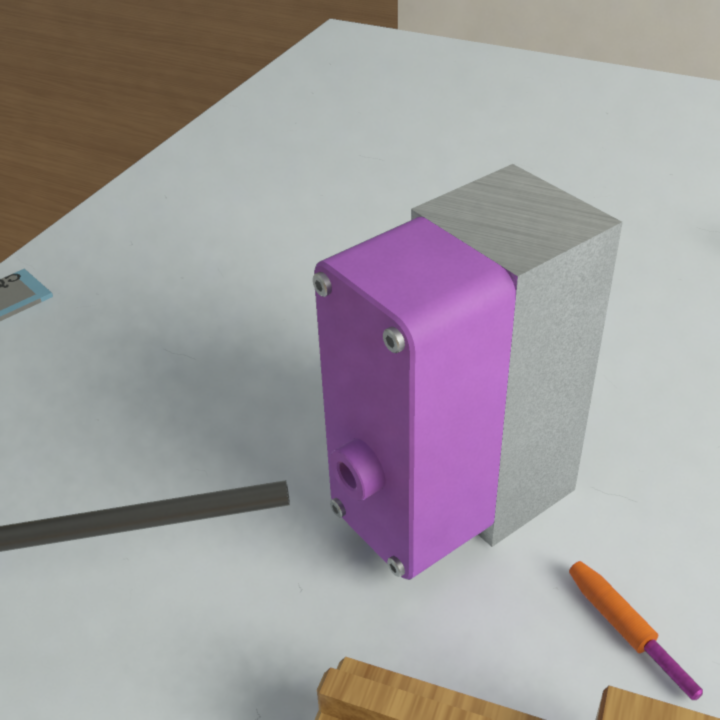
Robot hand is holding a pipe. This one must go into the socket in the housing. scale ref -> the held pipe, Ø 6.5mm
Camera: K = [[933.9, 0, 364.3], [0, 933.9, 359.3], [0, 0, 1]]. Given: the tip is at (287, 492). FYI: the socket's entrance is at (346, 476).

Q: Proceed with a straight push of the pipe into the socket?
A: No. Swing the pipe's back end 21.1 deg toward the bottom of the picture and 22.6 deg toward the viewer, pivoting on its tip. Move the pipe 0.0039 m toward the bottom of the picture and 0.0012 m toward the viewer. Then push it straight in.
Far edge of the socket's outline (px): (341, 479)
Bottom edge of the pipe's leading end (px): (289, 505)
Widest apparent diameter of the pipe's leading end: 26 px
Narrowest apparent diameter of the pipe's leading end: 2 px
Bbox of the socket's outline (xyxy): [337, 463, 355, 489]
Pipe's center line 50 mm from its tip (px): (92, 524)
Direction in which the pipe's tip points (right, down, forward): [0.99, -0.15, 0.04]
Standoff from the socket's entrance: 0.0157 m
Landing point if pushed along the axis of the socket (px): (337, 464)
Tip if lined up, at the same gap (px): (296, 505)
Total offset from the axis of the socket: 0.0041 m
